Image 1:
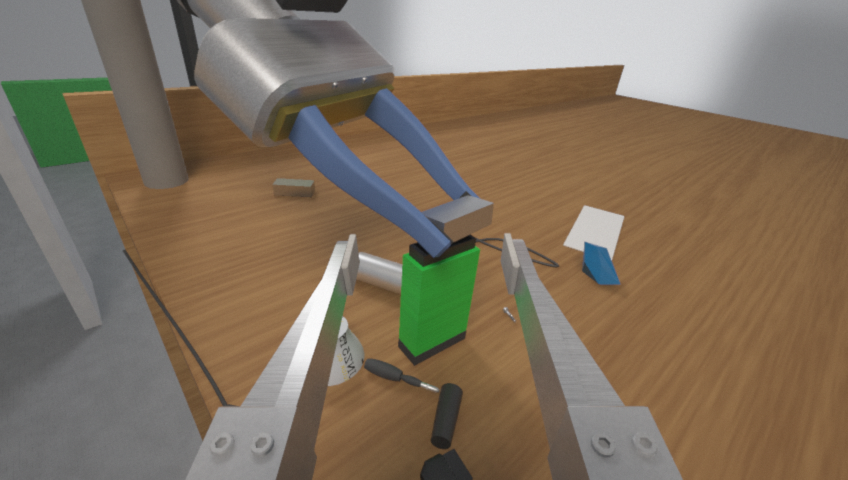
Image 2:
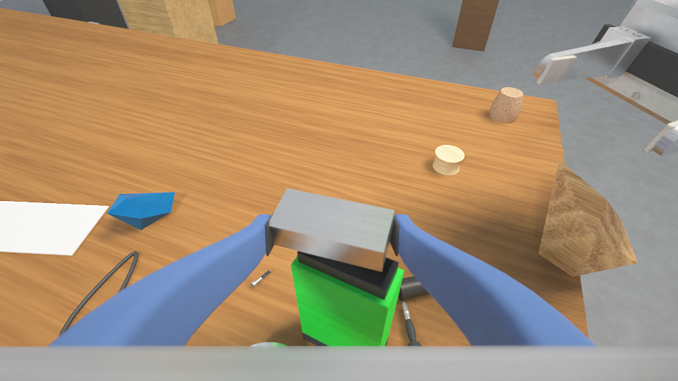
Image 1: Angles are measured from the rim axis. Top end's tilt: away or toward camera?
away
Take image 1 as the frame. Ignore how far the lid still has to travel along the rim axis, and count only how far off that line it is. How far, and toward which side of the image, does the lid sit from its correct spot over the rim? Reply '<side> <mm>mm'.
right 8.1mm
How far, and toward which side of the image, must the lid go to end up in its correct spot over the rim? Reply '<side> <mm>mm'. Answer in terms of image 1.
left 8.1mm
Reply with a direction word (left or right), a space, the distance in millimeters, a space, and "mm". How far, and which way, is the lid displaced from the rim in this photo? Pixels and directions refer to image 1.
right 8.1 mm
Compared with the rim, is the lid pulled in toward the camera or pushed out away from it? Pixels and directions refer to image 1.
Pushed out
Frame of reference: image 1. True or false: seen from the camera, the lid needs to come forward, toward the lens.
True
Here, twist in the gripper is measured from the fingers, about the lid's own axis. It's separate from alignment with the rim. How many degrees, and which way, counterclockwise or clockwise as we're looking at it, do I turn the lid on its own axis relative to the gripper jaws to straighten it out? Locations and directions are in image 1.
17 degrees counterclockwise
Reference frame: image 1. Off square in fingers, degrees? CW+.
+17°
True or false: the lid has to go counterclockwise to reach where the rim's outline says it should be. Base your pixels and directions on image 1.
False.
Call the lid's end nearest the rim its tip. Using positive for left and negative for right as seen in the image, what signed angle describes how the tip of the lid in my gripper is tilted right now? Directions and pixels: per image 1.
-3°
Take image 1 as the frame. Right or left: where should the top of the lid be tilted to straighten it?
right
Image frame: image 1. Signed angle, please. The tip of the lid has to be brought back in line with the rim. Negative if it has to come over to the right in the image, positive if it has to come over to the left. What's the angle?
3°
